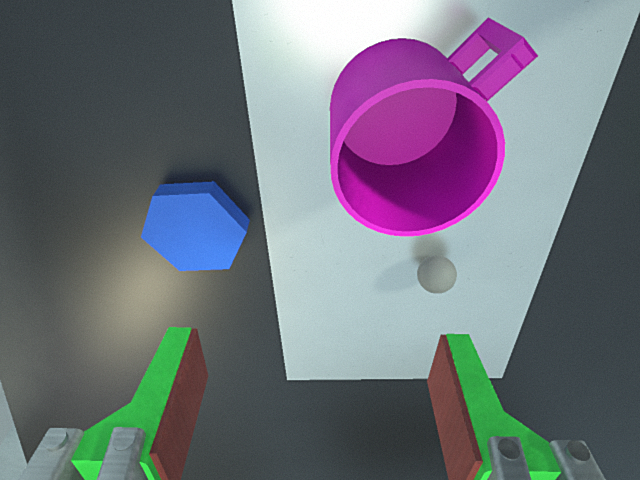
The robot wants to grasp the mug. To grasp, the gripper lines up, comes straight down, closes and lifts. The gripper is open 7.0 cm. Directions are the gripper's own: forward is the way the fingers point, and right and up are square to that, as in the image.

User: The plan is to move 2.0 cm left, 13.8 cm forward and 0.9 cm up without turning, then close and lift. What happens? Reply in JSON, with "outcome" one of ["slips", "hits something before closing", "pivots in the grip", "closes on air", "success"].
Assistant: {"outcome": "success"}

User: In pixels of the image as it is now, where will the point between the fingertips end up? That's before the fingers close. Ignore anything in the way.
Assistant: (286, 140)

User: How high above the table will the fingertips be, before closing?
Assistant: 5.3 cm

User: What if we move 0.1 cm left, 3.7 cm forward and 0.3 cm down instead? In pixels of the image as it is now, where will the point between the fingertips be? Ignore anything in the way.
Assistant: (316, 279)

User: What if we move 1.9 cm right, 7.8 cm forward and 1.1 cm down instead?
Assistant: (361, 234)

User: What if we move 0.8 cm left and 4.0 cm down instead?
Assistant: (293, 424)

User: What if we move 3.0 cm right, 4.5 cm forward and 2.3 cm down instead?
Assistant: (390, 305)

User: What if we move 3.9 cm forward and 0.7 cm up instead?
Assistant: (320, 256)

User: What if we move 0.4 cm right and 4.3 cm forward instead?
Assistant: (330, 264)

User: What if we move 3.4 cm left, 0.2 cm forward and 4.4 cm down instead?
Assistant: (223, 423)
